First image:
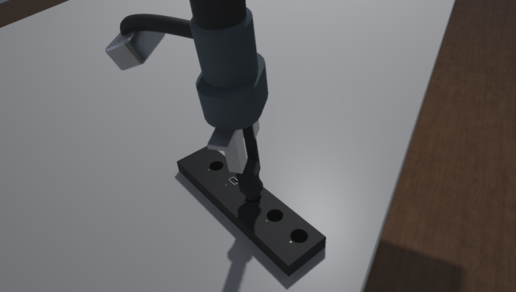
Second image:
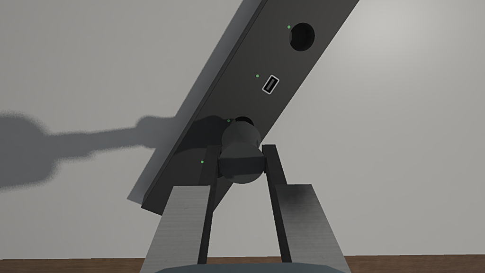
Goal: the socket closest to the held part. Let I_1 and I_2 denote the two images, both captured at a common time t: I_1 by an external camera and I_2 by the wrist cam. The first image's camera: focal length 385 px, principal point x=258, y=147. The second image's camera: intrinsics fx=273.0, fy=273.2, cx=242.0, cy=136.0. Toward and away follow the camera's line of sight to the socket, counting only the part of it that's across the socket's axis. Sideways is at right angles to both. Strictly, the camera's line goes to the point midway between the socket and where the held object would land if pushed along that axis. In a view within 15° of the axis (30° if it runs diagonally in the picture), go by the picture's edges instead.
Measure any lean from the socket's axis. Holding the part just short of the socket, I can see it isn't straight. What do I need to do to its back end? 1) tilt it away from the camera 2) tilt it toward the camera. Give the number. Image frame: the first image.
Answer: 1
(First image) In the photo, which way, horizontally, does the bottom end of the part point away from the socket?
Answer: Right
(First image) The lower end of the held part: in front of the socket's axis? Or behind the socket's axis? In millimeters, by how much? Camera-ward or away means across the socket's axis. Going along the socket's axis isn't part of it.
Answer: In front, 2.0 mm
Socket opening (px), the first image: x=253, y=197
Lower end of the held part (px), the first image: x=253, y=194
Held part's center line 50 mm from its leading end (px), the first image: x=248, y=168
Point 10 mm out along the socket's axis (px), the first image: x=252, y=191
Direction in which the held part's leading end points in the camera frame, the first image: [0.10, 0.67, 0.74]
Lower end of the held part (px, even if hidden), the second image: x=241, y=132
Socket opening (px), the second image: x=241, y=128
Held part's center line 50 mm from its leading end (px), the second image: x=241, y=163
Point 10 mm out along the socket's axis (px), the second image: x=244, y=132
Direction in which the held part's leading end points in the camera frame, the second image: [-0.01, -0.39, 0.92]
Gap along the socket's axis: 6.9 mm
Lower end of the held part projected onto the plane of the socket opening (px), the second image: x=239, y=129
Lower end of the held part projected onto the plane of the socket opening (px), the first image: x=253, y=198
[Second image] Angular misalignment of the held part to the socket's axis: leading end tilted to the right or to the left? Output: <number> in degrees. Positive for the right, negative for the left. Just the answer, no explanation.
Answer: +9
